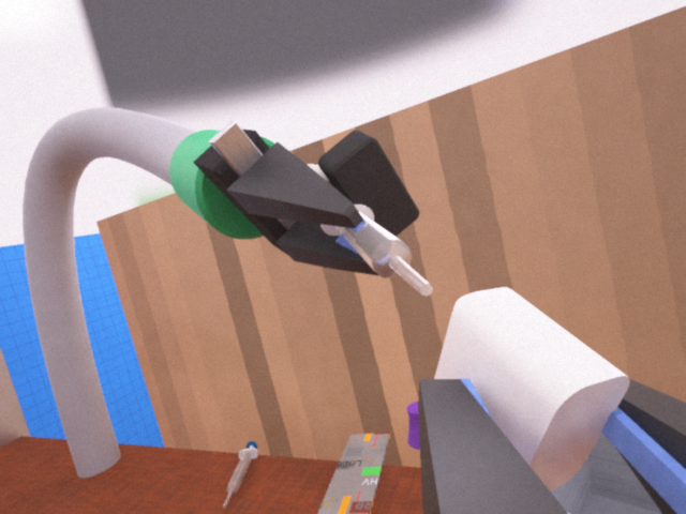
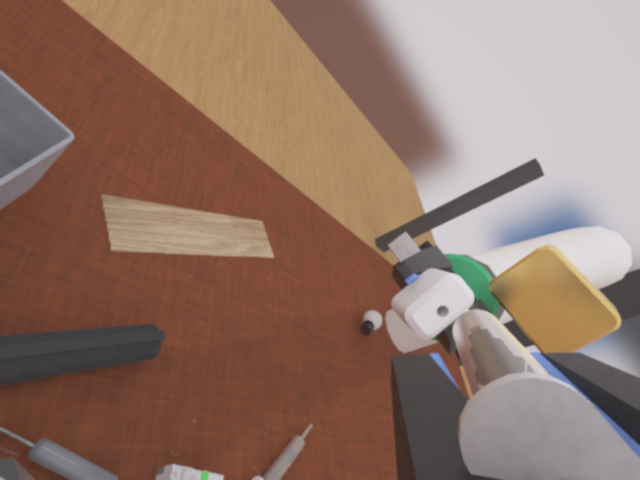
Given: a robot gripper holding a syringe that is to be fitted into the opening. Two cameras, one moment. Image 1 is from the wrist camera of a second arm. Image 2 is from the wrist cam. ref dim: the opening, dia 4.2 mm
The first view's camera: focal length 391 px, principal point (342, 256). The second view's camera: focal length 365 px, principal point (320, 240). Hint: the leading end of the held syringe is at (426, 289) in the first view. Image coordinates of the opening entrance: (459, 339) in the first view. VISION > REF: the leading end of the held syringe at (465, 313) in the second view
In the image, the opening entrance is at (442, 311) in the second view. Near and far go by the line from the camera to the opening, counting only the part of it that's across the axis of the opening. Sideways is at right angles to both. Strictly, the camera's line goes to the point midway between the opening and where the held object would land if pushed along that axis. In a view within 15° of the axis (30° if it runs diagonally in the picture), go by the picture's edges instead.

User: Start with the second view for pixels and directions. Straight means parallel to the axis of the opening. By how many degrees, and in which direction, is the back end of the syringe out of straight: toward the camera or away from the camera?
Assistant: 14°, toward the camera
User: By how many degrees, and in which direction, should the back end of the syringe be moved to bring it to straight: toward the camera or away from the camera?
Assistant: 14°, away from the camera
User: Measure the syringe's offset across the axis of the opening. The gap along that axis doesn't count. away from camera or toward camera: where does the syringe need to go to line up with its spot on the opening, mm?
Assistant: toward camera, 1.3 mm
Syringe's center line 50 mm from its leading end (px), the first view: (367, 238)
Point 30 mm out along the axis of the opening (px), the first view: (389, 265)
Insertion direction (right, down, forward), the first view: [0.36, 0.46, -0.81]
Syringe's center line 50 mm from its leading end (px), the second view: (499, 369)
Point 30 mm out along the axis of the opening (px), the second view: (482, 334)
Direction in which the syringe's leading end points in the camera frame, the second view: [0.27, 0.00, 0.96]
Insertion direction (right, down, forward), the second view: [-0.01, 0.00, 1.00]
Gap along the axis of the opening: 13.1 mm
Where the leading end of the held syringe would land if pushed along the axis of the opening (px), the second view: (450, 305)
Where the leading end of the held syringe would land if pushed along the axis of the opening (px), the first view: (463, 326)
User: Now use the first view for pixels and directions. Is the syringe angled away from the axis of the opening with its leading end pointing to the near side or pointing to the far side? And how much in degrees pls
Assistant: Near side, 16°
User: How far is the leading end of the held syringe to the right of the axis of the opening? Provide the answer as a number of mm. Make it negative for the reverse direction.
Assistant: 2.2
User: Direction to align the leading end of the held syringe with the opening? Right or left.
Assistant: Left
